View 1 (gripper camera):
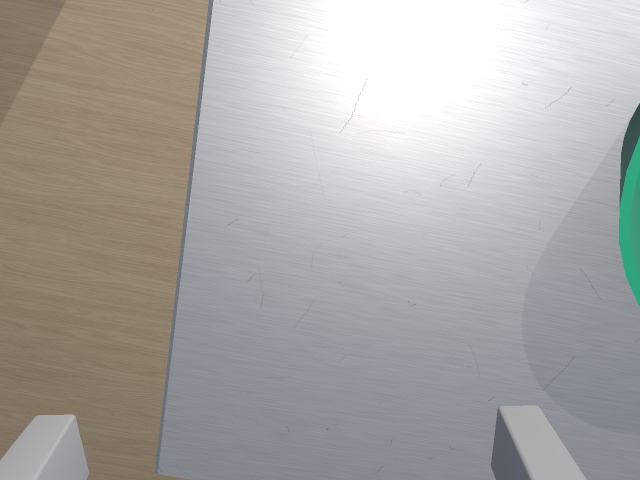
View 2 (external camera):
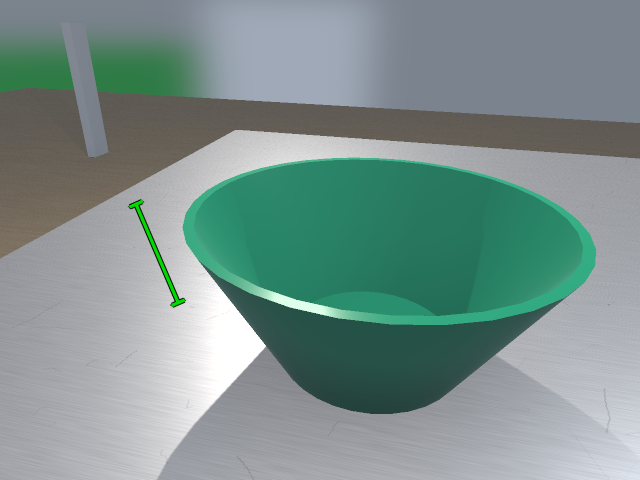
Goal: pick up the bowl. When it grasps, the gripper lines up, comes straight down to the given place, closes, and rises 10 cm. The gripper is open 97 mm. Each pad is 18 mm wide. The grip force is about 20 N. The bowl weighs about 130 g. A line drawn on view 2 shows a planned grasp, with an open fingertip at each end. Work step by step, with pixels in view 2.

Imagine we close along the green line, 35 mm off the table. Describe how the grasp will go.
Open fingertips: (136, 204) and (178, 302)
Way in: a finger hits the bowl at (185, 233).
Answer: A finger hits the bowl on the way in.
